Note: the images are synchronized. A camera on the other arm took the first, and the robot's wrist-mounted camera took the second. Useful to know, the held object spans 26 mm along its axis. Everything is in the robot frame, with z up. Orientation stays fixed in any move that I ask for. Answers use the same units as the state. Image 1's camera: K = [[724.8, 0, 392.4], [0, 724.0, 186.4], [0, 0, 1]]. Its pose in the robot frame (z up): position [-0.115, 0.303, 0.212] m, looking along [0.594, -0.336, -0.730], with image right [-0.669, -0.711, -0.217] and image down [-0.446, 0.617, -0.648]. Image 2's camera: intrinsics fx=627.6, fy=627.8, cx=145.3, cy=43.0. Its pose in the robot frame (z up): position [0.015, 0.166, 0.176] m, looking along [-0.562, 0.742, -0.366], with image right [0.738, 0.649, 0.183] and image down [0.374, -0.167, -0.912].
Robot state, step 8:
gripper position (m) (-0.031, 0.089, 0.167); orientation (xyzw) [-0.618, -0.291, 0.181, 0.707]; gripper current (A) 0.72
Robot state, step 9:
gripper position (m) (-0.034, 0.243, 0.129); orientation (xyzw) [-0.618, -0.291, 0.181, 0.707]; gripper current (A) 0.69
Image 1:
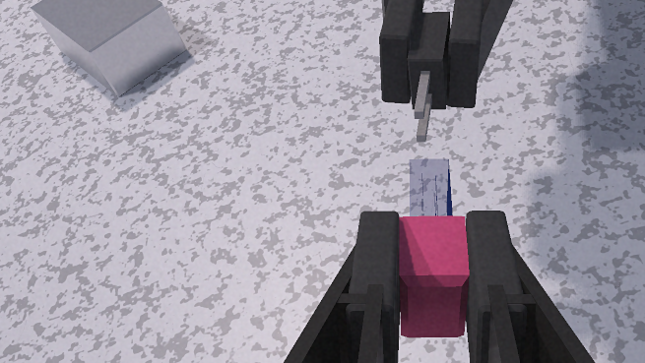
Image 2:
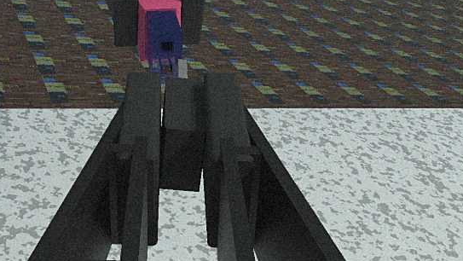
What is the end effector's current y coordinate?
0.243 m

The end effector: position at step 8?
(-0.031, 0.089, 0.167)

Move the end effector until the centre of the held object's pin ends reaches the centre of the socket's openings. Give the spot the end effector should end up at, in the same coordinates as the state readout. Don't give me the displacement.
(-0.043, 0.250, 0.127)
